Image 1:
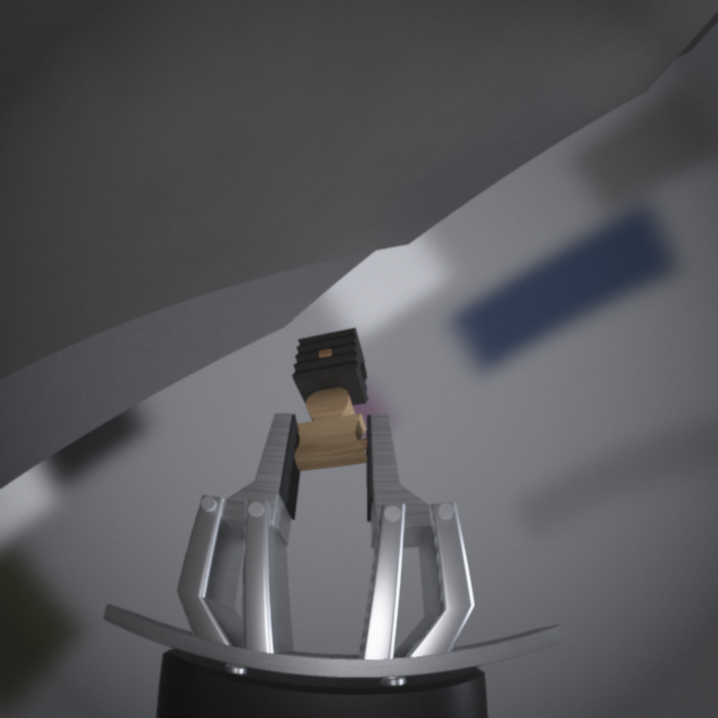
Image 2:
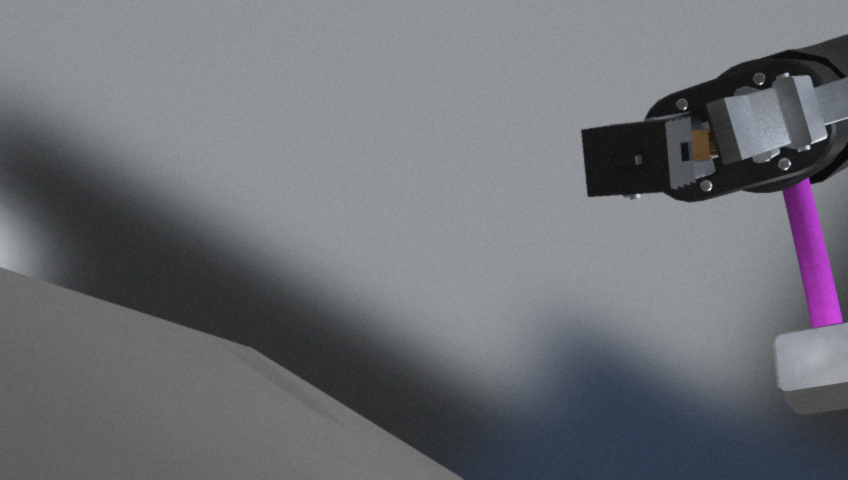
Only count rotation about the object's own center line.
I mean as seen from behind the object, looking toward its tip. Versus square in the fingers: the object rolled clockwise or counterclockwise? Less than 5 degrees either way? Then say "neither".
Counterclockwise
